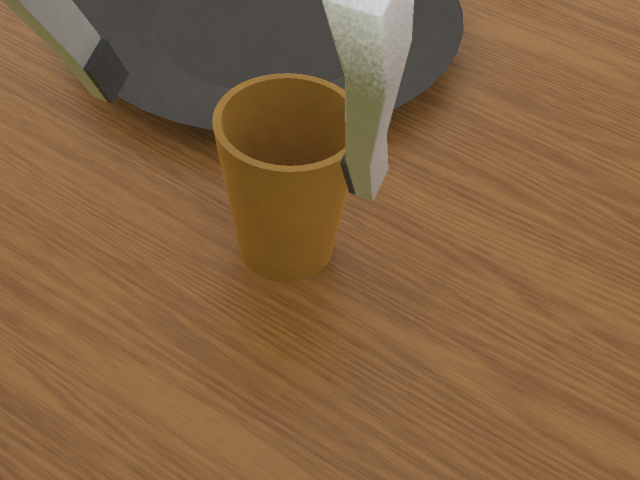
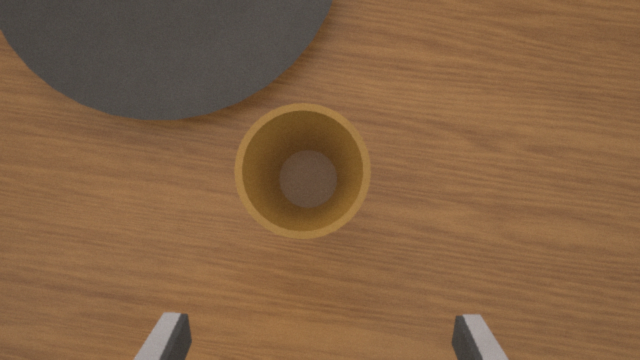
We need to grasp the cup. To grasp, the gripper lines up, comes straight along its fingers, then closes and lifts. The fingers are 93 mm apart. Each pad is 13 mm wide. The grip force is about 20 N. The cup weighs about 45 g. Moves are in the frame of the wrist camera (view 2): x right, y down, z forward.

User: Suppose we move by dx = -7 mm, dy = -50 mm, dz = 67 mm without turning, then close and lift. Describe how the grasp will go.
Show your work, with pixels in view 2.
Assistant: Open fingertips: (217, 185) and (395, 186)
Their height above the table: 56 mm
Way in: clear.
The fingers overlap it by 28 mm from their tips.
Width at the pads: 59 mm
Once gripped, the pads press on it about 15° from head-on.
Weight: about 45 g
Center of mass: (306, 175)
The pads can hold that.
Answer: It's held firmly, and lifts cleanly.

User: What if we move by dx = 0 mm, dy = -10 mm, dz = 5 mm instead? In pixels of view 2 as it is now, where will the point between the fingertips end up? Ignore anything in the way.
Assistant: (321, 296)

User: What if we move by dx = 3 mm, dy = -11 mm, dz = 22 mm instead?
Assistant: (328, 281)
